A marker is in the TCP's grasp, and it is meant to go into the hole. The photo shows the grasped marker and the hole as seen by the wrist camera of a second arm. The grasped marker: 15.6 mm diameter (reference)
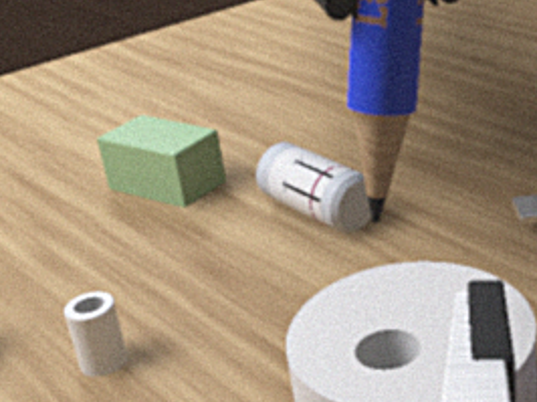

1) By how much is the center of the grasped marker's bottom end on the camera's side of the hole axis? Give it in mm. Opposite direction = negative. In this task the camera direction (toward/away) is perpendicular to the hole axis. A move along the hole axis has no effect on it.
0

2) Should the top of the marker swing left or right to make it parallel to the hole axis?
left

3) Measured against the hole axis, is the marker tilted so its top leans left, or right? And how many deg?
right, 8.6°

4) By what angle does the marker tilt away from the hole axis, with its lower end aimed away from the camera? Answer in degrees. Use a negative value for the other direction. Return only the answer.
-9.2

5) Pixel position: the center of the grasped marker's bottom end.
(375, 222)

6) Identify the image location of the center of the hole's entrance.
(387, 349)

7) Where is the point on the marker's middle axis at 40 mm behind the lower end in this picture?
(385, 51)

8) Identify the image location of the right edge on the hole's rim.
(420, 345)

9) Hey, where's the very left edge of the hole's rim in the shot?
(354, 352)

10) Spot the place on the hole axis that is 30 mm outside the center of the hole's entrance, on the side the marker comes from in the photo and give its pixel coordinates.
(377, 246)

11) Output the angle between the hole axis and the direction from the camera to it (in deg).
53.1°

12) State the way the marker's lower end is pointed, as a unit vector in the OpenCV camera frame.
[-0.08, 0.95, 0.30]

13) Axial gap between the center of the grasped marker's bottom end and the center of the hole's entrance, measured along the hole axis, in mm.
37 mm

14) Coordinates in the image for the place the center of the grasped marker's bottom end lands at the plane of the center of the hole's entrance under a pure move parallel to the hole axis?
(388, 350)

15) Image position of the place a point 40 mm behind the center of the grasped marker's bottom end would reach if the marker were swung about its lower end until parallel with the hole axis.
(358, 59)

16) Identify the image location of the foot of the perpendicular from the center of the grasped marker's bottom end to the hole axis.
(374, 221)

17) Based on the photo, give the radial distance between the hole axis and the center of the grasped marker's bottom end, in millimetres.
0 mm
